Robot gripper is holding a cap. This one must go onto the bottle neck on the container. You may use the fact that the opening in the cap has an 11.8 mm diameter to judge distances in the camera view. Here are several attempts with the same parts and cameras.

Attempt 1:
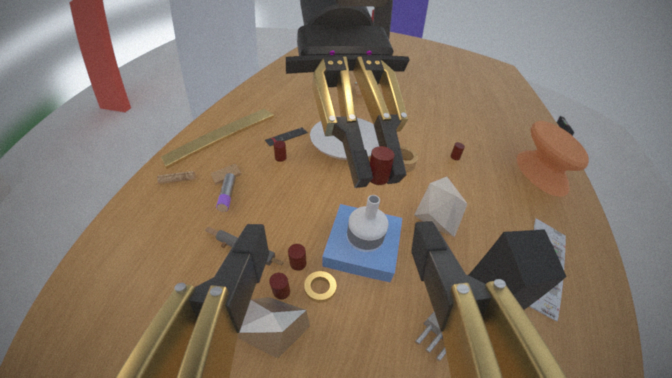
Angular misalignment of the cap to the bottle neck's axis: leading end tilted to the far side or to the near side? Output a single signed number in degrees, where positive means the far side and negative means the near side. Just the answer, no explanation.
0
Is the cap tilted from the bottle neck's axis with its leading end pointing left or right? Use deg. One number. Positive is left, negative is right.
0
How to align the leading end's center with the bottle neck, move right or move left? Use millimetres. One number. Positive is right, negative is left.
1
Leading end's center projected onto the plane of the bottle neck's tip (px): (372, 202)

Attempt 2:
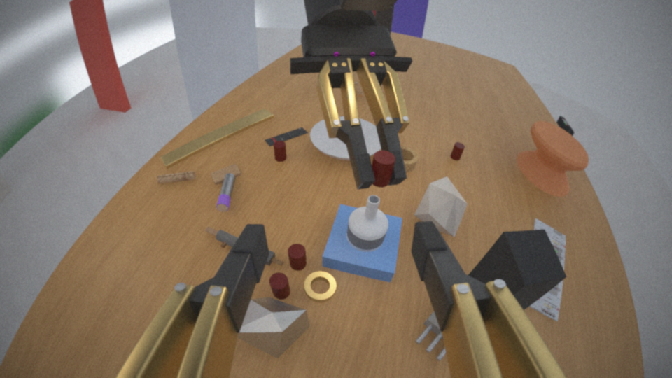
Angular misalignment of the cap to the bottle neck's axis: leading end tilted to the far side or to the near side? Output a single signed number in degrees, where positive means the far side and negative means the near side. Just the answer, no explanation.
0
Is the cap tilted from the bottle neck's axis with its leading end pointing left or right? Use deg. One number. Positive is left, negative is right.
0
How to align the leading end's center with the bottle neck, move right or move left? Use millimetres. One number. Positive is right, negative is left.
-1
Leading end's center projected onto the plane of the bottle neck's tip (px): (375, 197)

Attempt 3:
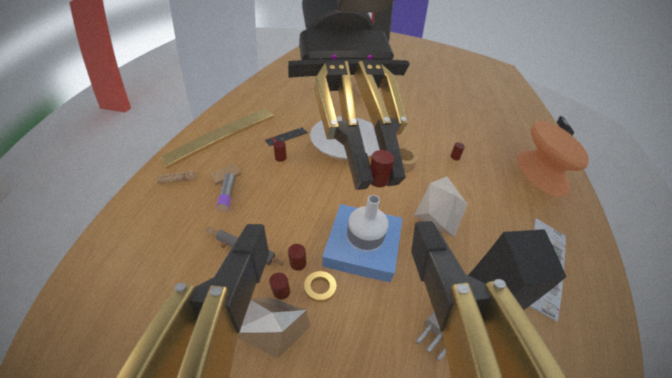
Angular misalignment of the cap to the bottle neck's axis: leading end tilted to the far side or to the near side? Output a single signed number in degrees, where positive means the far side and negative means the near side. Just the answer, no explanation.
0
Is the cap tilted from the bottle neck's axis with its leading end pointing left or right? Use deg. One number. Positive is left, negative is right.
0
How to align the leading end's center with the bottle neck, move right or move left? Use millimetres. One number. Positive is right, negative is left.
0
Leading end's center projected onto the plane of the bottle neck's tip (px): (374, 199)

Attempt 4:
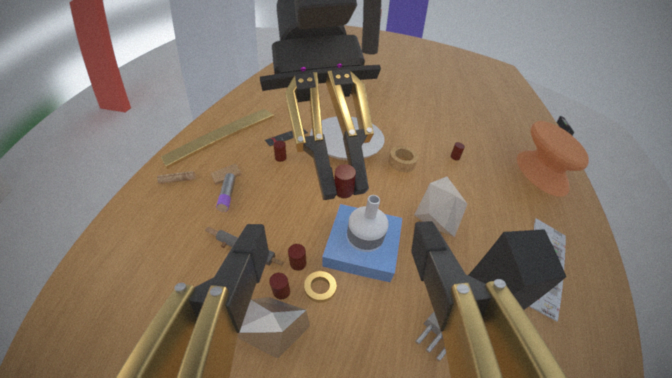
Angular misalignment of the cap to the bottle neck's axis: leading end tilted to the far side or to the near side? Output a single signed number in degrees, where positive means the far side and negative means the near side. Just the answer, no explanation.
6
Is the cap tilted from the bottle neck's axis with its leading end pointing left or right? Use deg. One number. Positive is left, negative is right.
-2
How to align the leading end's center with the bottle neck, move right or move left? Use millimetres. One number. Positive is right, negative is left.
25
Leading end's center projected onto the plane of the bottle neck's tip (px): (343, 192)
